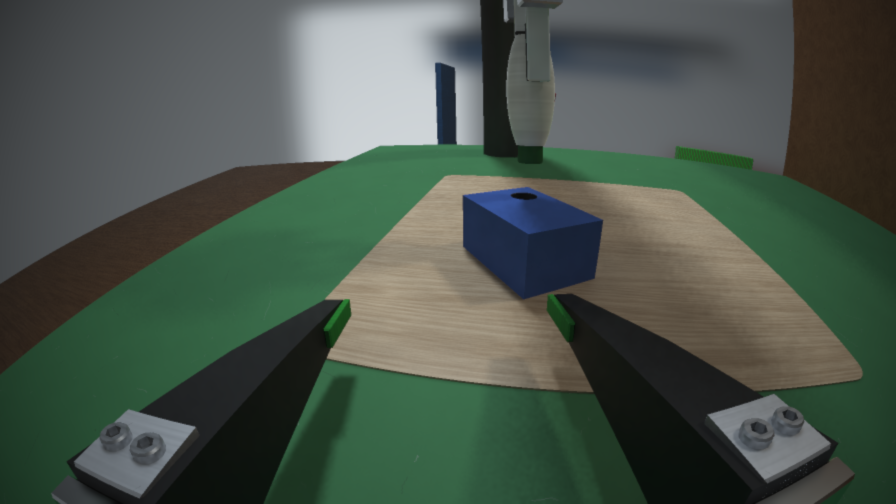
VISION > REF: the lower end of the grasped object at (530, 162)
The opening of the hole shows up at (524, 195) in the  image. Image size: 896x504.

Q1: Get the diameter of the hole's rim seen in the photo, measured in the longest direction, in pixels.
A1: 26 px
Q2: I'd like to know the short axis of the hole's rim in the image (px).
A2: 7 px
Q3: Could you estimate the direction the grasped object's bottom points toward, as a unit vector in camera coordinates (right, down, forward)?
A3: [0.02, 0.93, 0.36]
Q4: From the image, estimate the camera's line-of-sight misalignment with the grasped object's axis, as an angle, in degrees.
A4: 83°
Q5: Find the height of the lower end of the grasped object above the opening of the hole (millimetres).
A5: 20.4 mm
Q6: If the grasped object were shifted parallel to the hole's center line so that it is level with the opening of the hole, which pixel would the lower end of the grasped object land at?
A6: (528, 196)
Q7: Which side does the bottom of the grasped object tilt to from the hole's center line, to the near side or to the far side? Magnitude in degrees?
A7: near side, 3°
